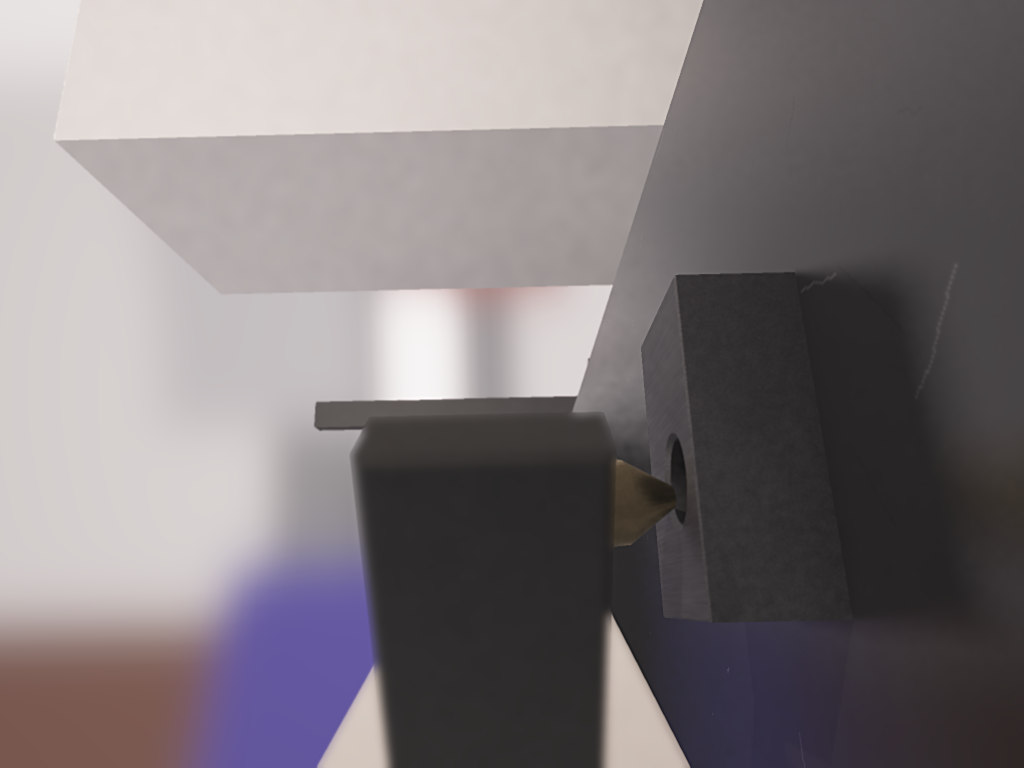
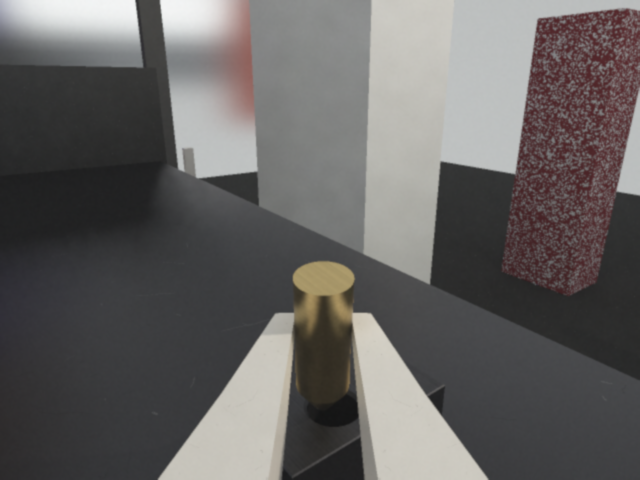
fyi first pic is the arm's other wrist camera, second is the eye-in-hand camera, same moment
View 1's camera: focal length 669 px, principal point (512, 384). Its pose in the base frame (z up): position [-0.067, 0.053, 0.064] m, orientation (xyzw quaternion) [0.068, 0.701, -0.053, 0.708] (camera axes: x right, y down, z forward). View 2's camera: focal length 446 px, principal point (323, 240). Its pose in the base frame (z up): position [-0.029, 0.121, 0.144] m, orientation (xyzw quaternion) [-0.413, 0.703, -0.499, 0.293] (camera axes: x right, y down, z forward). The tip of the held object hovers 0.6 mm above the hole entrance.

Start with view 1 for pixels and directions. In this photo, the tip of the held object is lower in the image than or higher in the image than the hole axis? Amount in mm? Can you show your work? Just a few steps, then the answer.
Leading end at (671, 496), hole at (674, 481)
Gap along the axis ≈ 0.6 mm
Pushed straight in, it lands at (674, 496)
Its miss has a component of 15.8 px toward the bottom of the picture
Scale that way ≈ 4.31 px/mm
Offset = 15.8 / 4.31 = 3.7 mm
Answer: Lower, 3.7 mm
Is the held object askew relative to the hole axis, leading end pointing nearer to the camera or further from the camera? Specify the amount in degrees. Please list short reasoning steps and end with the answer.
If it were straight, the held object would be seen about 77° from end-on
It's seen about 69° from end-on
Its rear end leans 77 - 69 = 8° nearer to the camera, so its leading end points further from the camera
Answer: Further, 8°
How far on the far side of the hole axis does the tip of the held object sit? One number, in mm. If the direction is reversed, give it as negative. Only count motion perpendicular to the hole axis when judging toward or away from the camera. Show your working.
View 1: leading end at (671, 496), hole at (674, 481)
View 2: leading end at (322, 404), hole at (333, 405)
Let g be the gap along the axis, d the offset away from view 1's camera, and s the offset downward in view 1
s ≈ 3.7 mm
In view 1 it looks 1.0 mm out along the axis: 0.97 g + 0.22 d = 1.0
In view 2 it looks -4.1 mm across the axis (right is positive): -0.5 d - 0.87 s = -4.1
Solving: g = 0.6 mm, d = 1.8 mm
Answer: 1.8
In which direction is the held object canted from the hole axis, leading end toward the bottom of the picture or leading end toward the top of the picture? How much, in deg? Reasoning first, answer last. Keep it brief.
Leading end at (671, 496)
10 mm back along its center line: (630, 501)
If it were straight, that would be at (629, 497)
The difference has a component of 3.2 px toward the bottom of the picture
At about 4.32 px/mm, that's 3.2 / 4.32 = 0.7 mm
Its rear end leans asin(0.7 / 10) = 4° that way, so its leading end points toward the top of the picture
Answer: Up, 4°
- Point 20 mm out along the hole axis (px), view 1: (589, 482)
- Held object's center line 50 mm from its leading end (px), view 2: (323, 298)
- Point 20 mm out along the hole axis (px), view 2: (333, 361)
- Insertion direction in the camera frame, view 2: [0.00, 0.94, 0.33]
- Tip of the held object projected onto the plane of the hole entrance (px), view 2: (322, 406)
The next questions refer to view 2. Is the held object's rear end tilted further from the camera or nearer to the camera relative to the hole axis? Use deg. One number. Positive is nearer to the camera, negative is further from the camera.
10
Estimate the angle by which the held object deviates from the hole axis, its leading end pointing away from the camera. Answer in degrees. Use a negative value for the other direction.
10
